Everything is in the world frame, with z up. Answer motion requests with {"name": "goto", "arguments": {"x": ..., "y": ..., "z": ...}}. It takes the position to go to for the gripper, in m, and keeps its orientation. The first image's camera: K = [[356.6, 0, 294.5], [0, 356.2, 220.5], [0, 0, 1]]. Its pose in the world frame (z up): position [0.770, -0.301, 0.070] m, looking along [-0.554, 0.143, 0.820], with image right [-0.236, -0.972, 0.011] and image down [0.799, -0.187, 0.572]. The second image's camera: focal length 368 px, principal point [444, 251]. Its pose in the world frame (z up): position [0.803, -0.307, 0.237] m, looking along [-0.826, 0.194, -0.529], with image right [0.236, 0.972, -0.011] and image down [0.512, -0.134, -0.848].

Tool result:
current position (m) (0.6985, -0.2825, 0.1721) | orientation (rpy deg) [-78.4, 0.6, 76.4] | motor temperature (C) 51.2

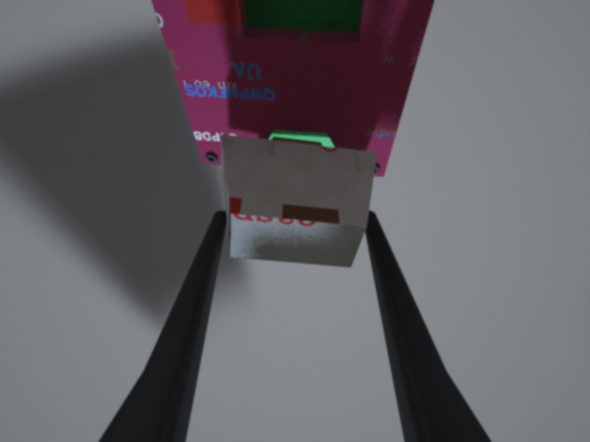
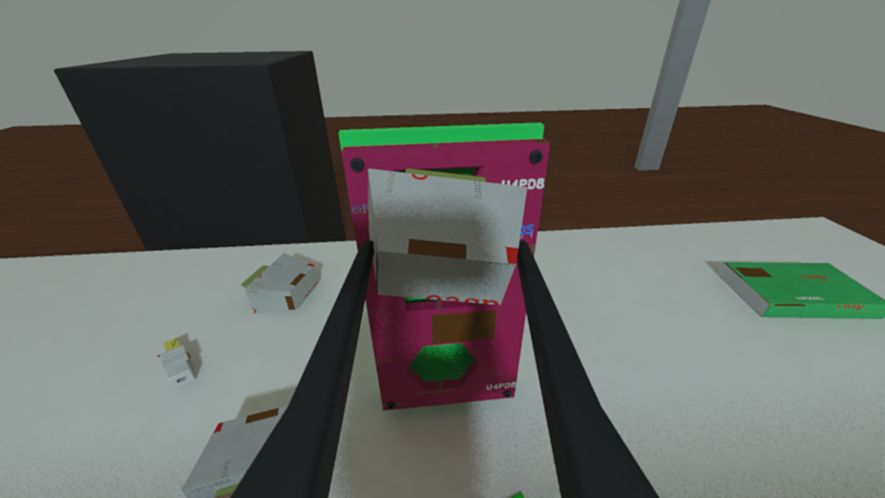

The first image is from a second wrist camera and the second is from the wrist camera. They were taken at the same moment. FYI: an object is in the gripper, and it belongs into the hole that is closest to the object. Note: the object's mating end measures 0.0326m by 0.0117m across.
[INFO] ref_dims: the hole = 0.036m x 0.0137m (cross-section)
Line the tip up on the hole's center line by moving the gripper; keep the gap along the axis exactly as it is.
{"name": "goto", "arguments": {"x": 0.6983, "y": -0.2843, "z": 0.1709}}
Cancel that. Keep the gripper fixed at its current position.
{"name": "goto", "arguments": {"x": 0.6985, "y": -0.2825, "z": 0.1721}}
